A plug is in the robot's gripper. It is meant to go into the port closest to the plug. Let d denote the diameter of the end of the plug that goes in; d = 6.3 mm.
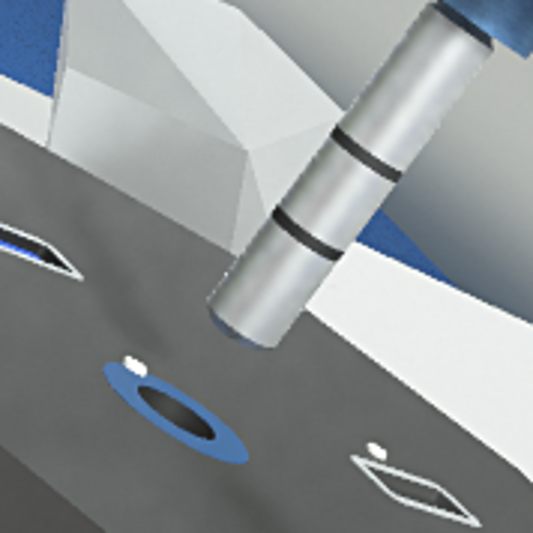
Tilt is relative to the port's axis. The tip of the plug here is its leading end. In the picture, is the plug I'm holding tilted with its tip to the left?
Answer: Yes
